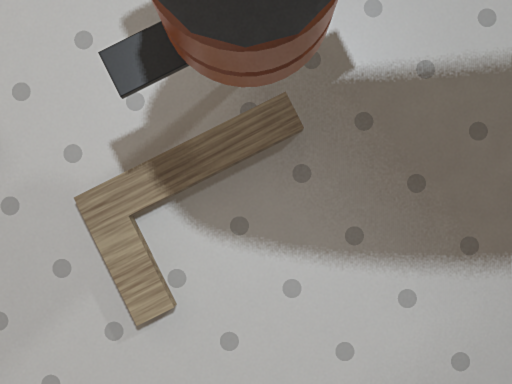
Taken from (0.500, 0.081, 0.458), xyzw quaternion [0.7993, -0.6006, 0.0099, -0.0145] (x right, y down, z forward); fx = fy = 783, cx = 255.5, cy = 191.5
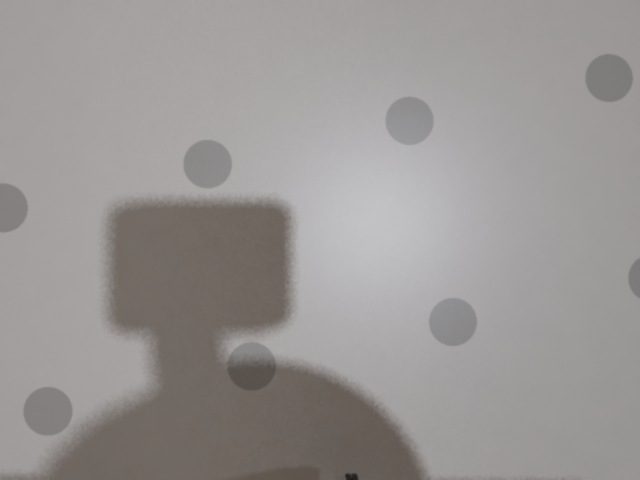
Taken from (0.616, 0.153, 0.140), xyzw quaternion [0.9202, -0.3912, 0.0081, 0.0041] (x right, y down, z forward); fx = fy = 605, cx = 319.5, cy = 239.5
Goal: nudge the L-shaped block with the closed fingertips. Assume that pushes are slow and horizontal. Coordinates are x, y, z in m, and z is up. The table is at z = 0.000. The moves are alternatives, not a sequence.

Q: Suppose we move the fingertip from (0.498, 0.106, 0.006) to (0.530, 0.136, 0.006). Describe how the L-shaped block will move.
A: It slides, and turns counterclockwise by about 20° (seen from above).

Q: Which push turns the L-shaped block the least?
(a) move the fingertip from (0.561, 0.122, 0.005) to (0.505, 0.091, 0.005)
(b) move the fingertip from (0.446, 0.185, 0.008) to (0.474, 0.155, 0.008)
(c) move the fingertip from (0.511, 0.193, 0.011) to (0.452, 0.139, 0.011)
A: (b)

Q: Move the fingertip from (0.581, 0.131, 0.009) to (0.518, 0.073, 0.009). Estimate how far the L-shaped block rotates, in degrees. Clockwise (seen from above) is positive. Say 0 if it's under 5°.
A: 32

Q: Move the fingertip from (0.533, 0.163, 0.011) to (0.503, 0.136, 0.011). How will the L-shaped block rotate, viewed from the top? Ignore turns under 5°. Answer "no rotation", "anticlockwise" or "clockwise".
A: no rotation

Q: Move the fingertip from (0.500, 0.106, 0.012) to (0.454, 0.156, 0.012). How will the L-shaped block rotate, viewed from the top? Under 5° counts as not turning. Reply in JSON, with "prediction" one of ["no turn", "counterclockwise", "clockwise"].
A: {"prediction": "clockwise"}

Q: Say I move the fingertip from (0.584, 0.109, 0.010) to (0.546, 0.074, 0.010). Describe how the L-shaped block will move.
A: It slides, and turns clockwise by about 15° (seen from above).

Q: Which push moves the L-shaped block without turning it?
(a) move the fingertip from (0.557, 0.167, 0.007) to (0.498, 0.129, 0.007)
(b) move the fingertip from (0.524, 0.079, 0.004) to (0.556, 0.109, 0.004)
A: (a)

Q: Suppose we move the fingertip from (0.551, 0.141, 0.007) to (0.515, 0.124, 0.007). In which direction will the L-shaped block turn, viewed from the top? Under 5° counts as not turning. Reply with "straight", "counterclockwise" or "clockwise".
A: clockwise

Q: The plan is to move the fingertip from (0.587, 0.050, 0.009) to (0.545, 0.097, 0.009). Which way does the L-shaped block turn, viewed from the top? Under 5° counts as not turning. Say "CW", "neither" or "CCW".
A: neither

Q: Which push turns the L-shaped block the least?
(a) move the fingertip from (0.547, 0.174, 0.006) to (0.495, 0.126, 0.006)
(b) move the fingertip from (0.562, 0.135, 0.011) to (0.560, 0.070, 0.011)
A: (a)
